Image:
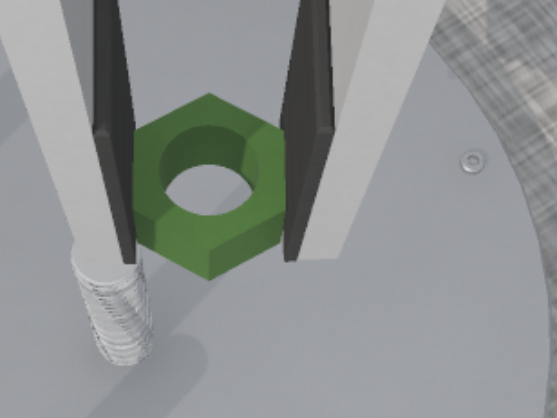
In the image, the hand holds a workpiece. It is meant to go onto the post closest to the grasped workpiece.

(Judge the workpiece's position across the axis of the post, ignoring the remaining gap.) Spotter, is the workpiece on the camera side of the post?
Yes

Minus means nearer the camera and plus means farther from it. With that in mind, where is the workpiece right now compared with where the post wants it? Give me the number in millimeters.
-7.1 mm

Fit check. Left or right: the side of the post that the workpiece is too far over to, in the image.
Right
